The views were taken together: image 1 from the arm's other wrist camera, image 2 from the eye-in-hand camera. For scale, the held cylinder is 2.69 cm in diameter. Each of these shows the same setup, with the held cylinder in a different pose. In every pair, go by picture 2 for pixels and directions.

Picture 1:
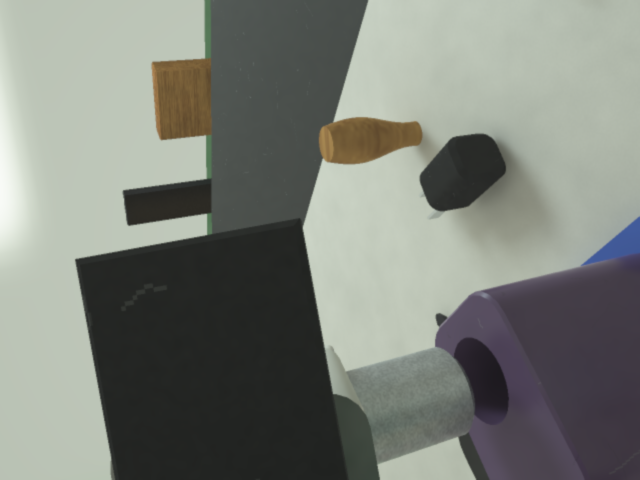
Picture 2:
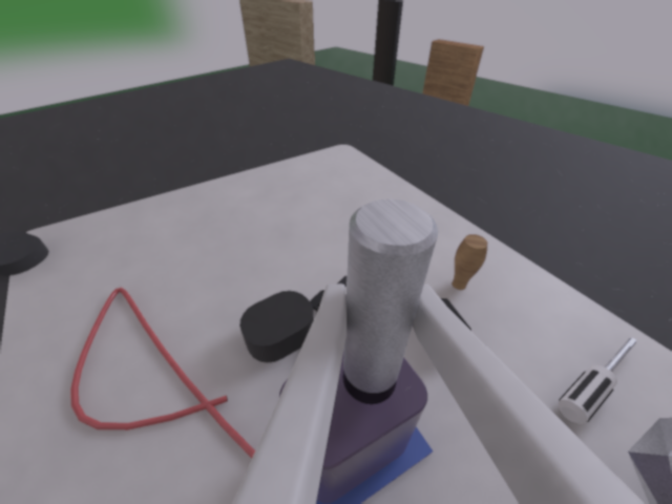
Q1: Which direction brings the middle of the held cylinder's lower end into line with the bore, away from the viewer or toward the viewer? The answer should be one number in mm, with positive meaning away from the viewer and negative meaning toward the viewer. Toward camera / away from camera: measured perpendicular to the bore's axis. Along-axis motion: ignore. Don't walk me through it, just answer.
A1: 0.0
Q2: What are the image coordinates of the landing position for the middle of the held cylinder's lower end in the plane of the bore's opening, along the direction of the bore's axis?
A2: (369, 377)
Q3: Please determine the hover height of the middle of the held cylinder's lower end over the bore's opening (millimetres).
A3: 10.2

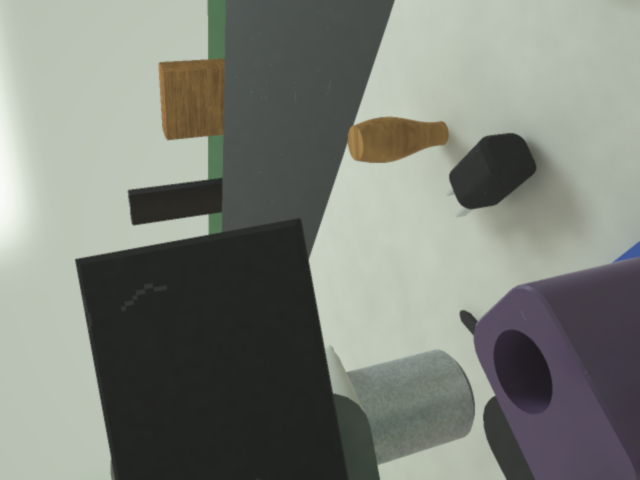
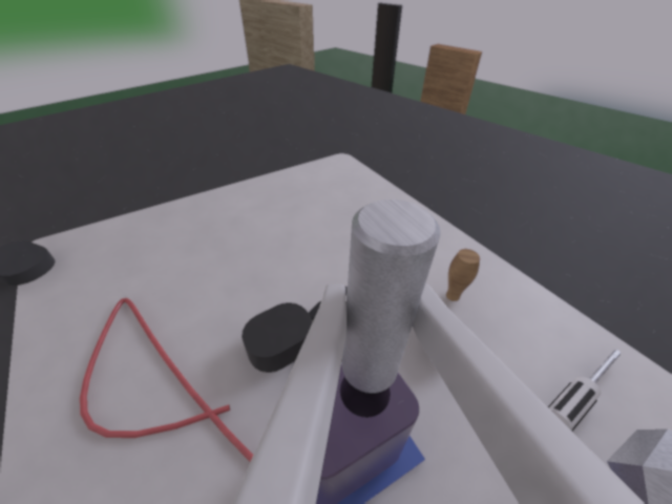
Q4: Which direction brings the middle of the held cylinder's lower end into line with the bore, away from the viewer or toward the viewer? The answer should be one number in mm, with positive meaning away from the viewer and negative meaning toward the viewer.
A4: -0.1
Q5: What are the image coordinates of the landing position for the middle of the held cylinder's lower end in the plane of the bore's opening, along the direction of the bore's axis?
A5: (365, 391)
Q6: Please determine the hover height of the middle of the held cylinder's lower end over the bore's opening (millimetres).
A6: 26.2

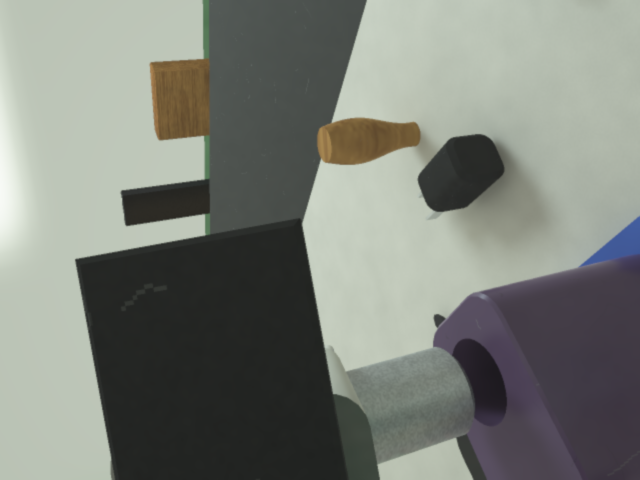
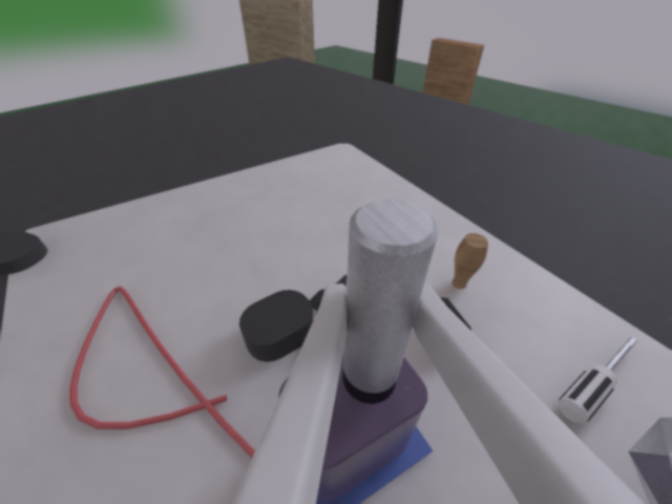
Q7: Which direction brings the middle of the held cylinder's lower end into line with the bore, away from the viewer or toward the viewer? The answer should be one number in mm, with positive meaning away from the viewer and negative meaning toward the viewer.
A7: -0.2
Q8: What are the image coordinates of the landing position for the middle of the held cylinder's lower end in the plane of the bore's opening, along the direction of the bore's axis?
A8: (369, 376)
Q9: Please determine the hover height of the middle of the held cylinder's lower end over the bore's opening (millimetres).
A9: 9.3
